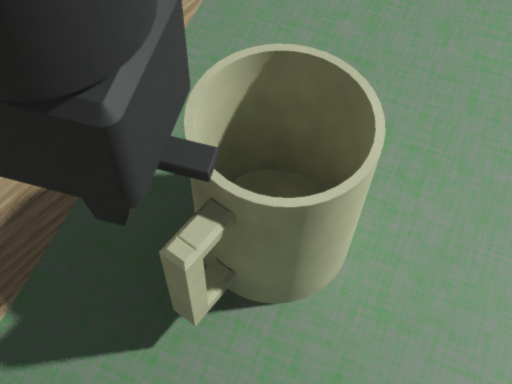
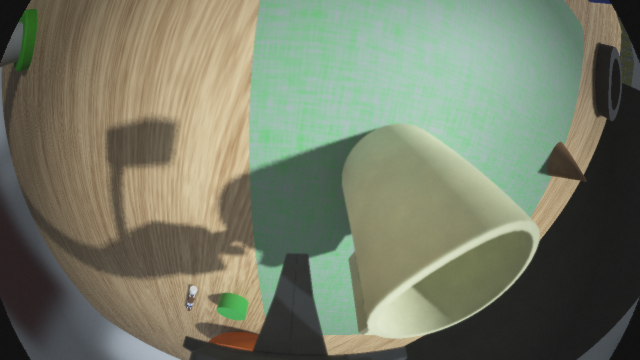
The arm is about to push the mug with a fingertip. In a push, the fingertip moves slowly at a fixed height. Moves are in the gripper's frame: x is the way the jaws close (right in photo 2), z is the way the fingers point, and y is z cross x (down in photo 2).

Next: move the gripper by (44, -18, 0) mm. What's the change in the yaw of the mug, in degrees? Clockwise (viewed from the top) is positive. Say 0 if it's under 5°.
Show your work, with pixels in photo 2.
The push goes from (297, 255) to (377, 233).
In photo 2, it goes mostly right.
The center of mass is at (411, 222).
The push's line passes through the center of mass.
Pushing right, through the center of mass, slides it with almost no turn.
Answer: 0

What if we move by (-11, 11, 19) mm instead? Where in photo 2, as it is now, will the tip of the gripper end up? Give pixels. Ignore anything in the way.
(283, 244)

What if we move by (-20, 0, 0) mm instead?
(264, 254)
